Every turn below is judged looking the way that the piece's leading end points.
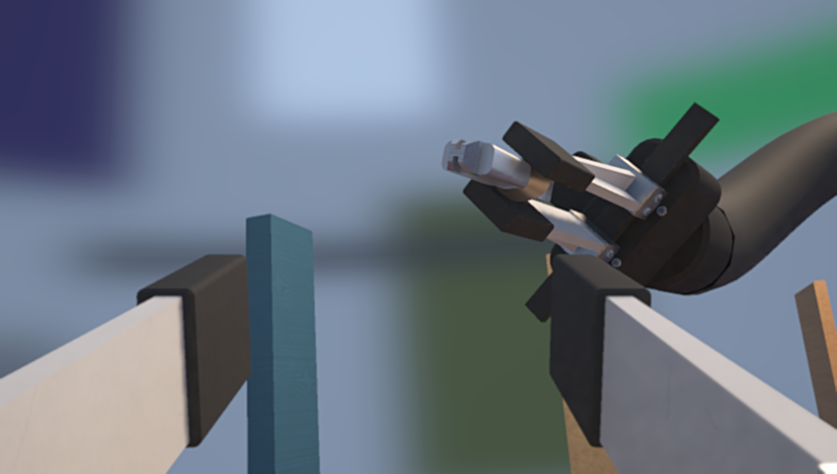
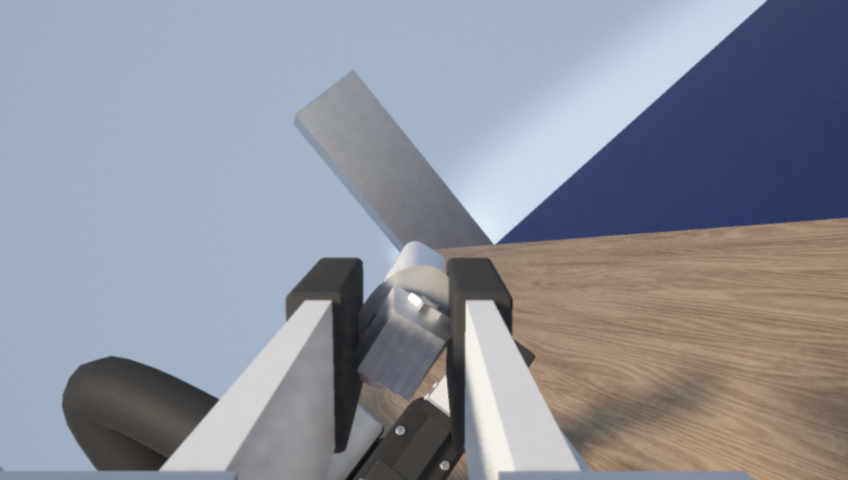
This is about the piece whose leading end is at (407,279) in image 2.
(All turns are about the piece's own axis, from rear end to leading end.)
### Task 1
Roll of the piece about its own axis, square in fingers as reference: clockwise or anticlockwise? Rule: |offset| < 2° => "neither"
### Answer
Clockwise
